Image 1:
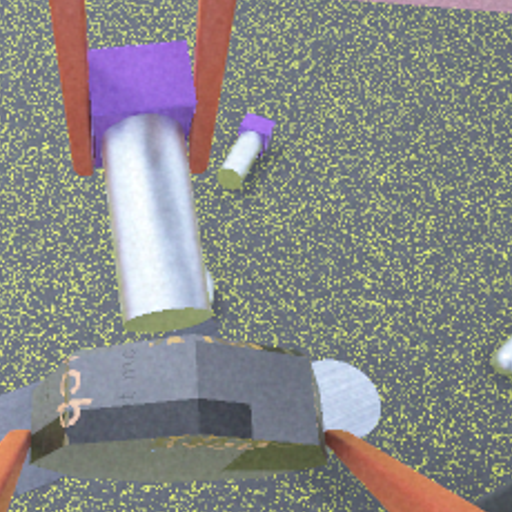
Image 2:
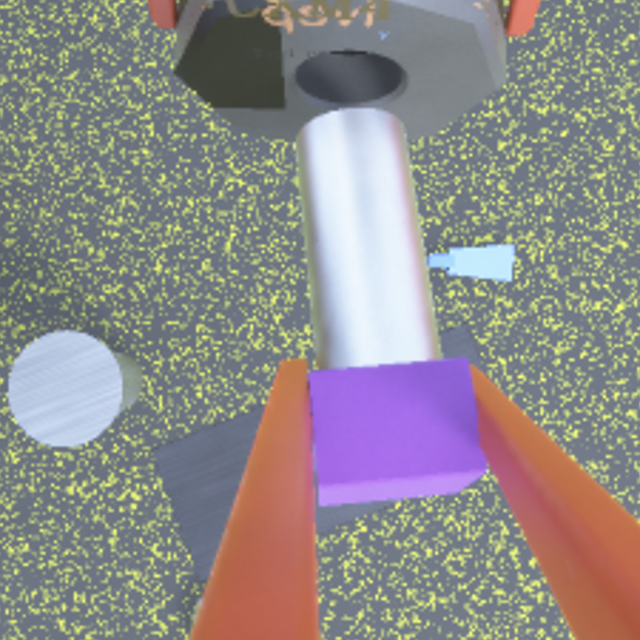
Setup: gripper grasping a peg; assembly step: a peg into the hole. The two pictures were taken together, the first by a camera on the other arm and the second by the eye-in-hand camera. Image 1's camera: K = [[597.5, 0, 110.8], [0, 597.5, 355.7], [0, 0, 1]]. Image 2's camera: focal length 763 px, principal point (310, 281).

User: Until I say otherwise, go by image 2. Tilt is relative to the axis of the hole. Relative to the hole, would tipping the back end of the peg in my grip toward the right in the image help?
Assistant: No
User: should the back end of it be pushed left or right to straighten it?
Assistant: left
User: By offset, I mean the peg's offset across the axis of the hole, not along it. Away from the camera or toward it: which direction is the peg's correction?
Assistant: Away from the camera.
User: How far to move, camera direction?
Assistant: 3.2 mm away from the camera.
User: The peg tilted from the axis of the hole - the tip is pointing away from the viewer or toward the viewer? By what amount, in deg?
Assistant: 7.1° away
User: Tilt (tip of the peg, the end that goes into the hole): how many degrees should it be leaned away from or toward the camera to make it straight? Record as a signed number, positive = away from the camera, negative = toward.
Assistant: -7.1°
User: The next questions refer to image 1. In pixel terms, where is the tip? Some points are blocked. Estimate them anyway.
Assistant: (167, 321)
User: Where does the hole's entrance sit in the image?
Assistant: (169, 380)
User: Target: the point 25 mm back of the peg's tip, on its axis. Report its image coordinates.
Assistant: (154, 229)
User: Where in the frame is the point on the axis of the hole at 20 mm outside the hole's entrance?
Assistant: (166, 307)
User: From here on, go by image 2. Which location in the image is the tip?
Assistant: (350, 140)
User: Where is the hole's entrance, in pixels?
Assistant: (348, 83)
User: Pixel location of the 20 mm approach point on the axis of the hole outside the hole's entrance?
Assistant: (347, 169)
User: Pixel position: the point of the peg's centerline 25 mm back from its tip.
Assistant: (364, 250)
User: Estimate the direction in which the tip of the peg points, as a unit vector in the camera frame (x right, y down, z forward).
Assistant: [-0.09, -0.92, 0.38]
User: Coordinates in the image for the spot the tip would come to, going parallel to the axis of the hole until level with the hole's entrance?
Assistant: (350, 75)
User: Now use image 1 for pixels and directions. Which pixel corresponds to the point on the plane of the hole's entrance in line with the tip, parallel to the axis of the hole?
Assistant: (169, 376)
